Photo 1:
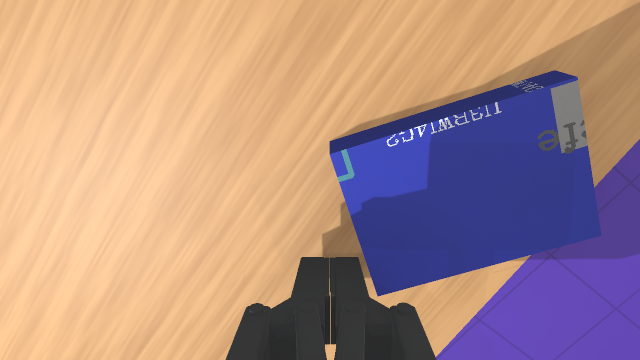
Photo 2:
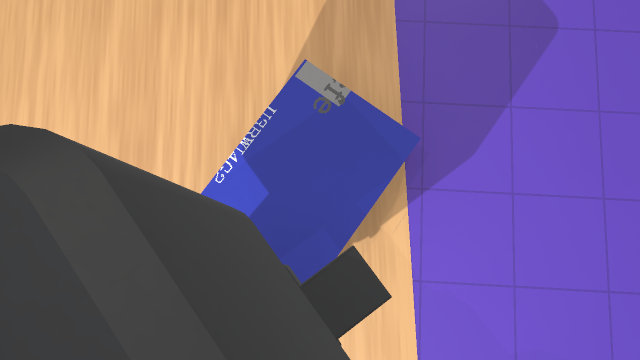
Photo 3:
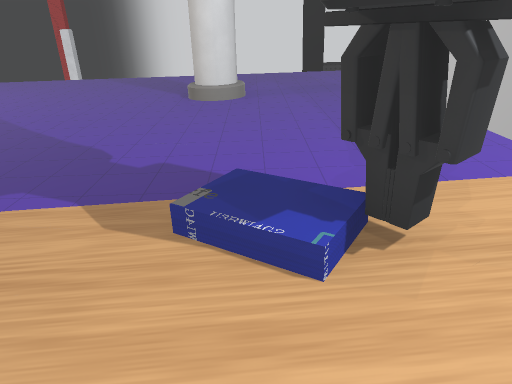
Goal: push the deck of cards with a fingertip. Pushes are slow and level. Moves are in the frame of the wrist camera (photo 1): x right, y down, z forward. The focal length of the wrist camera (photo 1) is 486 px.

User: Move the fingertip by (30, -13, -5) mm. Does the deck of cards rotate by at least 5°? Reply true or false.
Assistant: true

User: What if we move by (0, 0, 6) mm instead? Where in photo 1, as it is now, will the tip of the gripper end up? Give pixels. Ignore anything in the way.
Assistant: (329, 276)

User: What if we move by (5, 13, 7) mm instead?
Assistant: (342, 310)

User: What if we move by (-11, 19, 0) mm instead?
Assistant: (299, 331)
